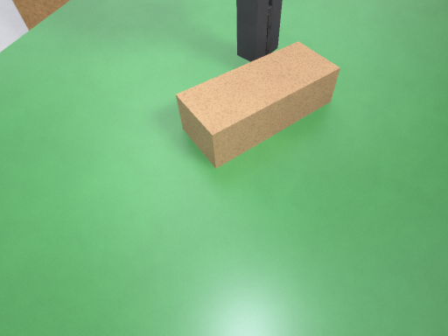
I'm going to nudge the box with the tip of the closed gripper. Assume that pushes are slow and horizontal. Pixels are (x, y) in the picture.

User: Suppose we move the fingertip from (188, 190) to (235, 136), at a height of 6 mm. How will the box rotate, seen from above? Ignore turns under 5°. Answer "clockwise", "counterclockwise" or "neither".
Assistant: neither
